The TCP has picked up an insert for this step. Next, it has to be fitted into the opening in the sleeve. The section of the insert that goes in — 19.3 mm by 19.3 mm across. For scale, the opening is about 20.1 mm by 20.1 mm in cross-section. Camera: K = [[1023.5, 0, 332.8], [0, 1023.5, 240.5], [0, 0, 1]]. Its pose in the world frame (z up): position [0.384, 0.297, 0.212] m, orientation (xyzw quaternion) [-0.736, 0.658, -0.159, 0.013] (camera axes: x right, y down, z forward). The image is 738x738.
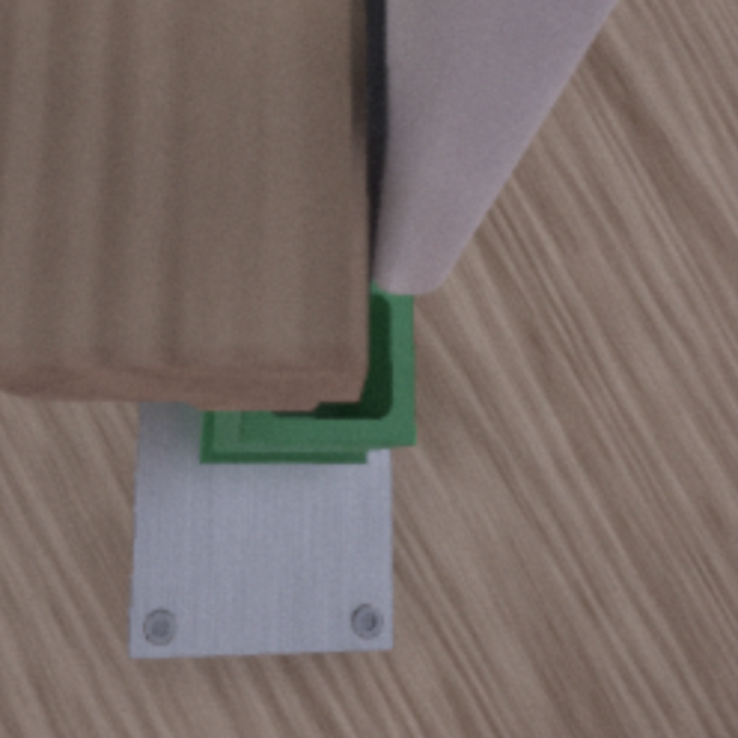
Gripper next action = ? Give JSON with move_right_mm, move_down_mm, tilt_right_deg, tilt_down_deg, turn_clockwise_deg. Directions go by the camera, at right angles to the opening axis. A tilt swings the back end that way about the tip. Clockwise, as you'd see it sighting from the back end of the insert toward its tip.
{"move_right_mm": 12.8, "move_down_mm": 0.1, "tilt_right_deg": 13, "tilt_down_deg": 0, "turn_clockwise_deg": 0}
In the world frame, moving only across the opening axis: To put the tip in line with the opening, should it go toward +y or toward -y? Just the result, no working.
-y
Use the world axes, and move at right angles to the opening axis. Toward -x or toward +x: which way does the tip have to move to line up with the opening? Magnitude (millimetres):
1 mm +x
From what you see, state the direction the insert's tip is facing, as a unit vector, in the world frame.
[0.02, -0.22, -0.98]
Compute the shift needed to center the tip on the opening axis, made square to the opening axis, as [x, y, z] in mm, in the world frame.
[1.0, -12.8, 0.0]
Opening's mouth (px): (330, 354)
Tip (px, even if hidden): (256, 345)
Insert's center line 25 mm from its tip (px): (241, 318)
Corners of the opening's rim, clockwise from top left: (268, 288), (391, 293), (392, 419), (266, 418)
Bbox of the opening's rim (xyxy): [266, 288, 392, 419]
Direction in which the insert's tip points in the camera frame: [0.00, 0.23, 0.97]
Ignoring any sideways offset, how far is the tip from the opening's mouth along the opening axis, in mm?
Hard to tell when looking along the axis: about 0 to 10 mm. A look from the side would settle it.
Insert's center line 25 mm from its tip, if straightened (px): (285, 319)
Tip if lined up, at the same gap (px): (340, 348)
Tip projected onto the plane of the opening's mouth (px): (249, 351)
